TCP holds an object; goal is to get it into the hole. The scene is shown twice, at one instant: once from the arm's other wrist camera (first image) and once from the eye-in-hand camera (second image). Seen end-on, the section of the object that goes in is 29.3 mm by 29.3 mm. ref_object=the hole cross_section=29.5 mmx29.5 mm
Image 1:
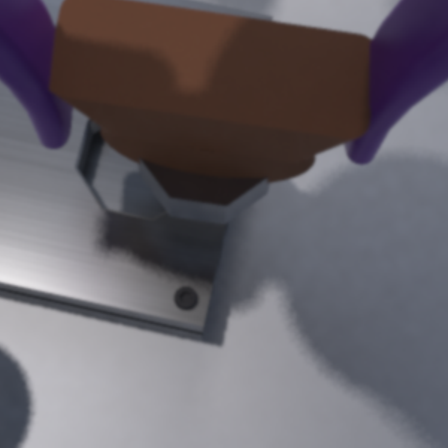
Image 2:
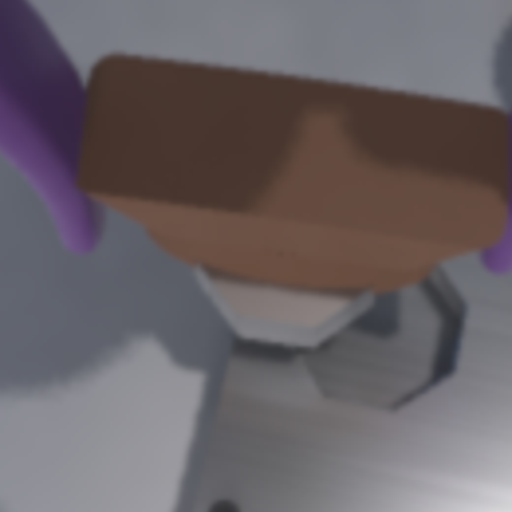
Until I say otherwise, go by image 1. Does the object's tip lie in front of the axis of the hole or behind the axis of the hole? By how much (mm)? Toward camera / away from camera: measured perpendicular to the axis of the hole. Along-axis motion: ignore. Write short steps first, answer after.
Image 1: tip at (207, 162), hole at (142, 156)
Image 2: tip at (289, 261), hole at (376, 320)
Let g be the gap along the axis, d the offset away from image 1's camera, and s the offset to the right in image 1
s ≈ 15.3 mm
In image 1 it looks -3.0 mm out along the axis: 0.37 g + 0.92 d - 0.09 s = -3.0
In image 2 it looks 5.5 mm out along the axis: 0.28 g - 0.91 d - 0.31 s = 5.5
Solving: g = 13.4 mm, d = -7.1 mm
Final answer: 7.1 mm in front
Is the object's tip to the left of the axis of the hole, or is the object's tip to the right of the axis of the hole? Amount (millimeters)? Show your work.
Tip at (207, 162), hole at (142, 156)
Gap along the axis ≈ 13.3 mm
Pushed straight in, it lands at (205, 182)
Its miss has a component of 62.7 px to the right
Scale that way ≈ 4.09 px/mm
Offset = 62.7 / 4.09 = 15.3 mm
Final answer: 15.3 mm right
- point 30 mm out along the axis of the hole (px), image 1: (135, 104)
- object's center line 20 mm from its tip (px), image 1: (209, 126)
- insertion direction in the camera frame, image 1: [-0.03, 0.27, 0.96]
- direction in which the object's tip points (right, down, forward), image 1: [-0.03, 0.27, 0.96]
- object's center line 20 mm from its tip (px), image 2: (290, 219)
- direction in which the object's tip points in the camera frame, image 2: [-0.02, 0.21, 0.98]
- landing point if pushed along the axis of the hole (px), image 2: (288, 285)
